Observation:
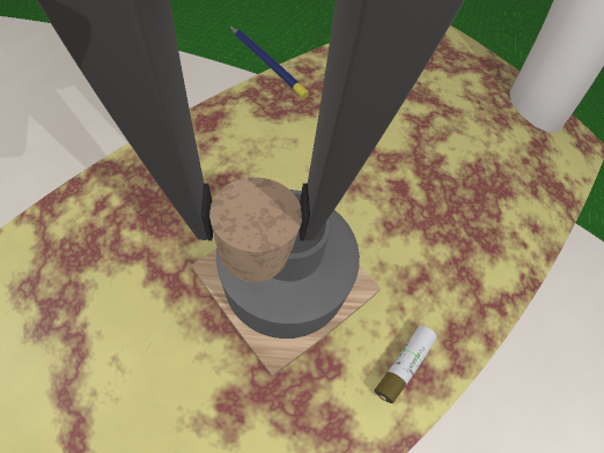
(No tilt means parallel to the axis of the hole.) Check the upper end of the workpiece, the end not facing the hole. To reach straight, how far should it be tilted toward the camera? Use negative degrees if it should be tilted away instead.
5°

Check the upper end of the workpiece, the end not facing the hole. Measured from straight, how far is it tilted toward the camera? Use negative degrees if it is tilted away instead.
-5°

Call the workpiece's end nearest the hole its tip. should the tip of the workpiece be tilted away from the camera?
yes

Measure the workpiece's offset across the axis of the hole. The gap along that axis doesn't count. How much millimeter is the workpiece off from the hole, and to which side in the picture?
16.0 mm to the left

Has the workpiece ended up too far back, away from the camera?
No

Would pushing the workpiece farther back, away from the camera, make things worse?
No

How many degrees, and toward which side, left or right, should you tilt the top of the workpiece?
4 degrees, left

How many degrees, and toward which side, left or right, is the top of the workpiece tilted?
4 degrees, right
